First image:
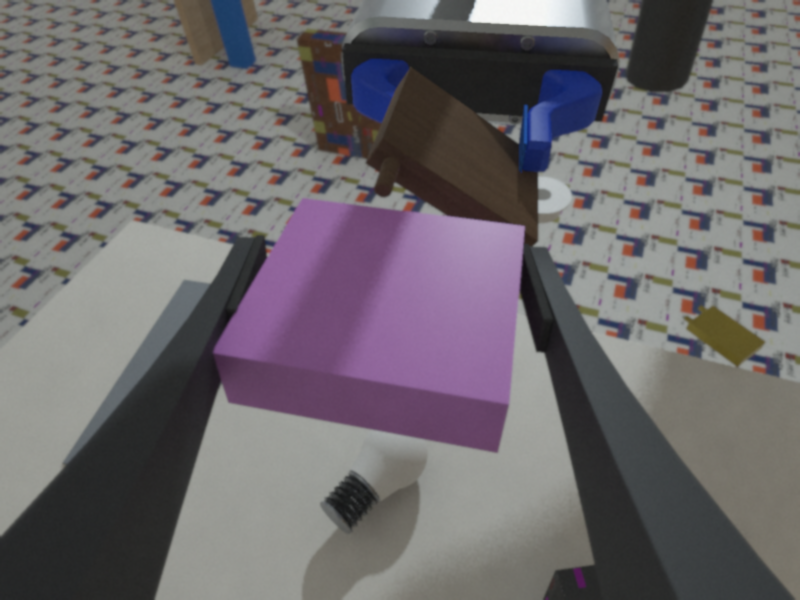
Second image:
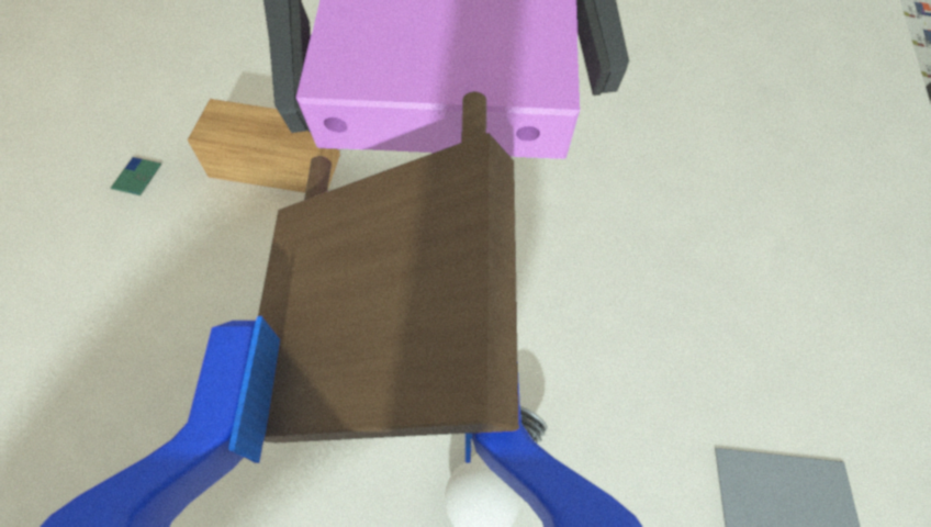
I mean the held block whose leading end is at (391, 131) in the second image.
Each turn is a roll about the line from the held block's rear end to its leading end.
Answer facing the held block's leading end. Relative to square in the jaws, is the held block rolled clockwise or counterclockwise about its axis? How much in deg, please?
clockwise, 32 deg

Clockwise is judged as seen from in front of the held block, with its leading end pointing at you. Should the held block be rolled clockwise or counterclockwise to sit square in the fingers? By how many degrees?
counterclockwise, 32 deg
